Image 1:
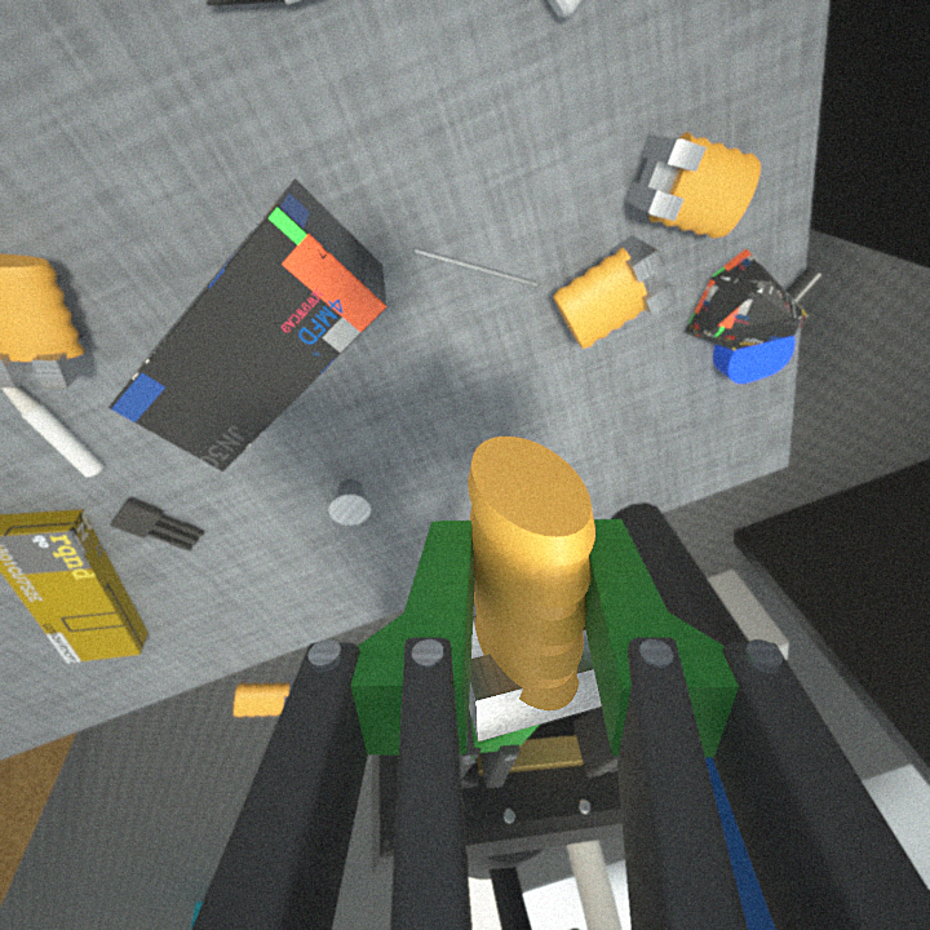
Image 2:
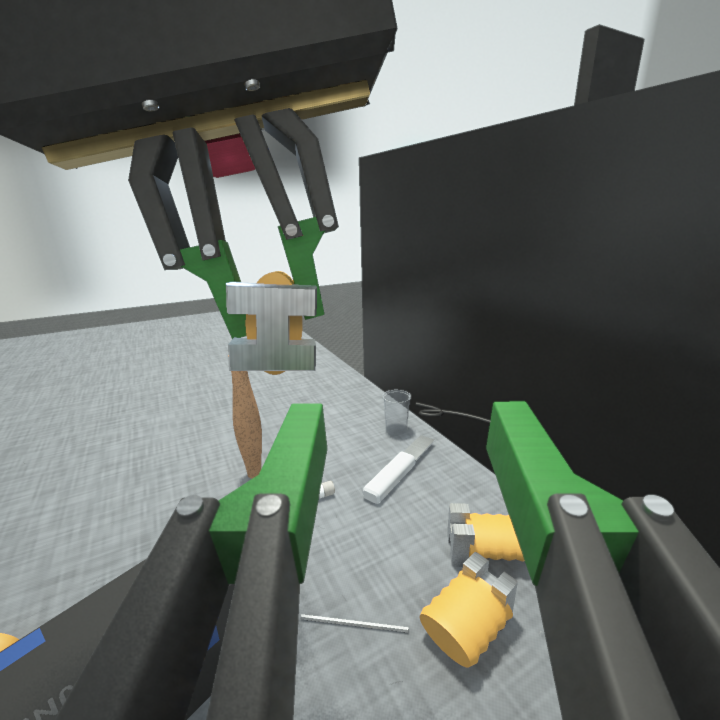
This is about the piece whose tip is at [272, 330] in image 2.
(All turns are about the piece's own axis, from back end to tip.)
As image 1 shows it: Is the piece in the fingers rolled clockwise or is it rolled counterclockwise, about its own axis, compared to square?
counterclockwise
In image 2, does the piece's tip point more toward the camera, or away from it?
toward
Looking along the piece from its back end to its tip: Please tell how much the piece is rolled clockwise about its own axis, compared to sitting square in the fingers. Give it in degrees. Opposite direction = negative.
-17
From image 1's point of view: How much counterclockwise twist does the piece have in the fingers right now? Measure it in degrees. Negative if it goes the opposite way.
+17
